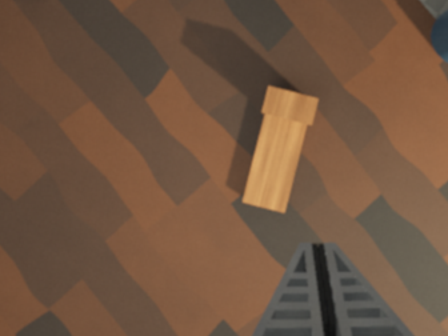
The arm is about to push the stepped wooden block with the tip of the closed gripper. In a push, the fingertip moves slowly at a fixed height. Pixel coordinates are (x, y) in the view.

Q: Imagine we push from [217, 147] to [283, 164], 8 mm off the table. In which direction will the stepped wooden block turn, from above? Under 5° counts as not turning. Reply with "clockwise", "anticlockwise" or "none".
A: anticlockwise
